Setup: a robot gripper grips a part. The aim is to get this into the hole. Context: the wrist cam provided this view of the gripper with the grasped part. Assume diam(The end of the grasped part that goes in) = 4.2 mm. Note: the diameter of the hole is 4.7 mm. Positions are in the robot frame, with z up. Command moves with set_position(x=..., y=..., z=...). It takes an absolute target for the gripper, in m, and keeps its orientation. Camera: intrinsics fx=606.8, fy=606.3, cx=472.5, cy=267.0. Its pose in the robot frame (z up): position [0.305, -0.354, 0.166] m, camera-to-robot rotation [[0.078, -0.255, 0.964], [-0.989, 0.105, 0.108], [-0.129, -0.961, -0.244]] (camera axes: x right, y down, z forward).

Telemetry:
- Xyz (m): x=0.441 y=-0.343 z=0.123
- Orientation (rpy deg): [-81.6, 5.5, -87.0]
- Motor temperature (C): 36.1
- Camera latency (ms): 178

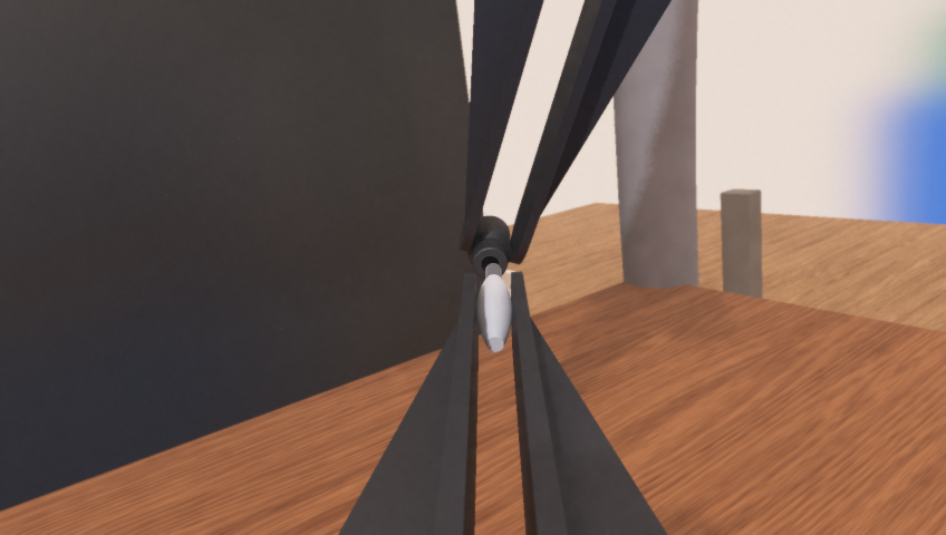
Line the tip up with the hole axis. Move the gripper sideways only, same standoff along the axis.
set_position(x=0.441, y=-0.342, z=0.125)
